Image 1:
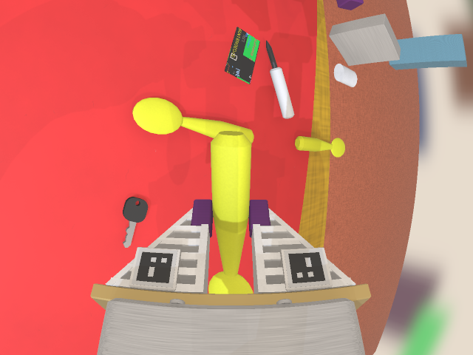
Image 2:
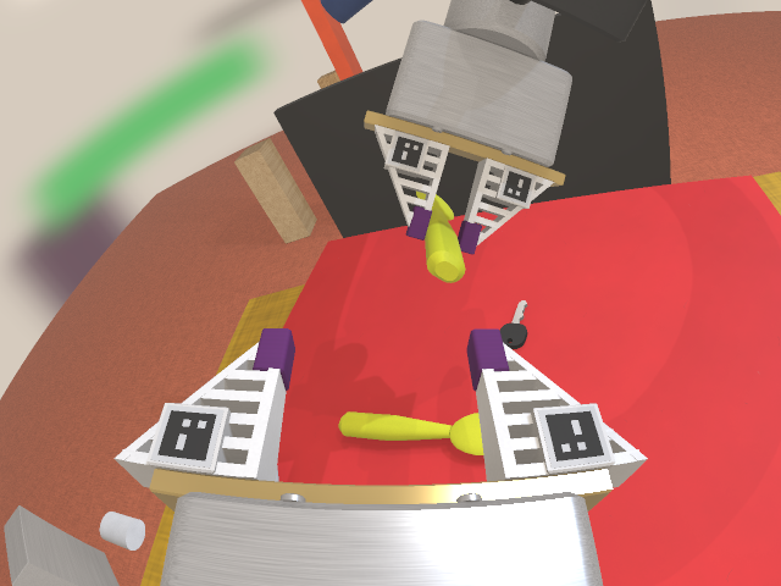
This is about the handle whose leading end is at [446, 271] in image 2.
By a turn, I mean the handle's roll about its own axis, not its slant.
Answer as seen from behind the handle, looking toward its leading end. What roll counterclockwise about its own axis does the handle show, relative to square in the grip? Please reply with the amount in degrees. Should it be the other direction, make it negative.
16

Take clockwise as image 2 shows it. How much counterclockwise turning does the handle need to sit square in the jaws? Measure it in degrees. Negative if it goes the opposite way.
16
